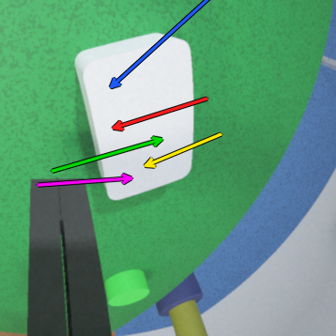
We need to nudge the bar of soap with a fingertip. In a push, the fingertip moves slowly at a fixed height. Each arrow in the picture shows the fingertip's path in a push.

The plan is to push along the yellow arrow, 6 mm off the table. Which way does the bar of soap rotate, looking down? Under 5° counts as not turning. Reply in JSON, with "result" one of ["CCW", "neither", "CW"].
{"result": "CW"}
